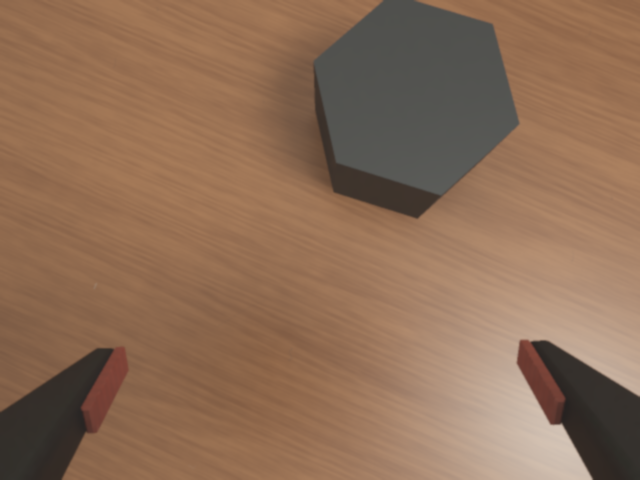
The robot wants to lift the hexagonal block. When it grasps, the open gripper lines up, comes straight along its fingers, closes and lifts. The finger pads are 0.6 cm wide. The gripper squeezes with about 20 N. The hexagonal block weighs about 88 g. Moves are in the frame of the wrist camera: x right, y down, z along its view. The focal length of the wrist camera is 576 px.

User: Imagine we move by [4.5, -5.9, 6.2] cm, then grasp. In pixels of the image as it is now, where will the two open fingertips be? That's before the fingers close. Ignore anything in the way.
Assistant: [345, 120] and [594, 115]

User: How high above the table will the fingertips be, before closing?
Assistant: 3.0 cm

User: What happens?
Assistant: A finger hits the hexagonal block on the way in.
